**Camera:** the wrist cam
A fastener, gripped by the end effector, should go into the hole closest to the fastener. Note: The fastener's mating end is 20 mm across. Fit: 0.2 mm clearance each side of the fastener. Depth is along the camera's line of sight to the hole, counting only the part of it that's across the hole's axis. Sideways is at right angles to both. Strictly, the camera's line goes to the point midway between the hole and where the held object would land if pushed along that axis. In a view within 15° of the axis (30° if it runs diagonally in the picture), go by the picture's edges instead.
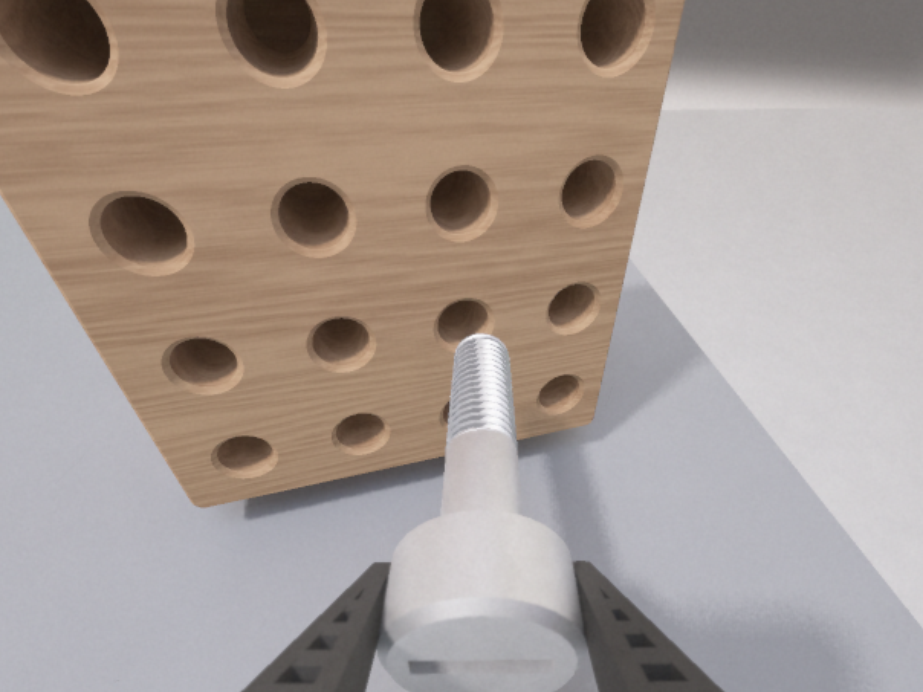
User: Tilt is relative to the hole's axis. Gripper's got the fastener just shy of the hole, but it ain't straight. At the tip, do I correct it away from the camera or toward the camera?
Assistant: Toward
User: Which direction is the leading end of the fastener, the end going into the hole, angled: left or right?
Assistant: right
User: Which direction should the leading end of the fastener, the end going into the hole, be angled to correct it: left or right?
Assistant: left
